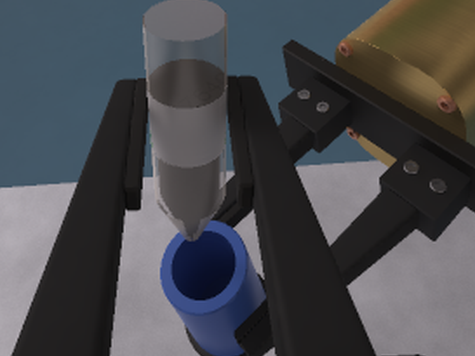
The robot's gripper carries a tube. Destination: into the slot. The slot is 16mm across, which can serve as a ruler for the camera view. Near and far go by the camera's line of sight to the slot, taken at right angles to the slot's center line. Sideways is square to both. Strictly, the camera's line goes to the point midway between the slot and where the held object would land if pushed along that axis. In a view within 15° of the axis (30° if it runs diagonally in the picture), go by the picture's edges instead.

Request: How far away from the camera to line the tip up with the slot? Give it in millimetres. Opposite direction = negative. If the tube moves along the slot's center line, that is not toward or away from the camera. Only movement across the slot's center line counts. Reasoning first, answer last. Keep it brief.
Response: Tip at (191,233), slot at (203,264)
Gap along the axis ≈ 11.3 mm
Pushed straight in, it lands at (203,256)
Its miss has a component of 6.1 px away from the camera
Scale that way ≈ 4.01 px/mm
Offset = 6.1 / 4.01 = 1.5 mm
Answer: -1.5

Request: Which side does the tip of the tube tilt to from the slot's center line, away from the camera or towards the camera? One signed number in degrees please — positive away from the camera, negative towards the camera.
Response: -3

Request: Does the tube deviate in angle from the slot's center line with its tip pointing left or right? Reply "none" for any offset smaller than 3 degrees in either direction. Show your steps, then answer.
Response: Tip at (191,233)
50 mm back along its center line: (186,53)
If it were straight, that would be at (117,93)
The difference has a component of 81.0 px right
At about 5.56 px/mm, that's 81.0 / 5.56 = 14.6 mm
Its tail end leans asin(14.6 / 50) = 17° that way, so its tip points left
Answer: Left

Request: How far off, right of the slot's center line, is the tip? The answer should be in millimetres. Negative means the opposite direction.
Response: +0.9
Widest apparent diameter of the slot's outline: 71 px
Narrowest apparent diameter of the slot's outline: 62 px
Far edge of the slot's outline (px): (188,236)
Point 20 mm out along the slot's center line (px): (180,222)
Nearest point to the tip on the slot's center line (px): (191,241)
